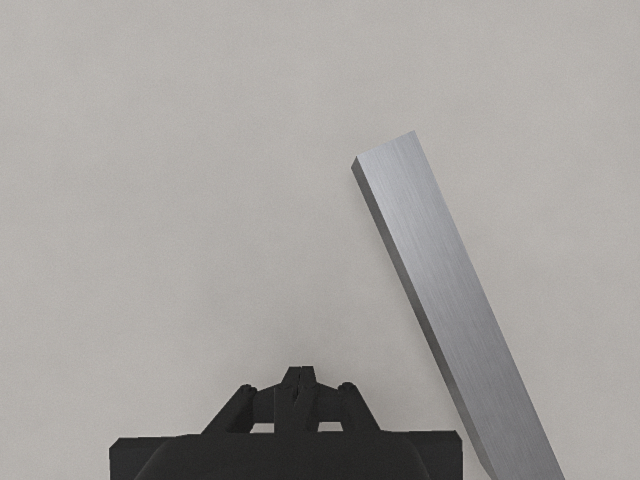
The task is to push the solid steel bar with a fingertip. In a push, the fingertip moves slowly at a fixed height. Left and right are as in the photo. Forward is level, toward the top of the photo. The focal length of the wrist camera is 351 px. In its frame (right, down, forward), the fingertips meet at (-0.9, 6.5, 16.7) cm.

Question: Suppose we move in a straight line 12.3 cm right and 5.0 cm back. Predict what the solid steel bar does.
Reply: It slides, and turns counterclockwise by about 15° (seen from above).

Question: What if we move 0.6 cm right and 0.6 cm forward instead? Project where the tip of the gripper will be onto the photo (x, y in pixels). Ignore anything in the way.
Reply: (314, 364)

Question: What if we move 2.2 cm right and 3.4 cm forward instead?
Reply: (347, 305)
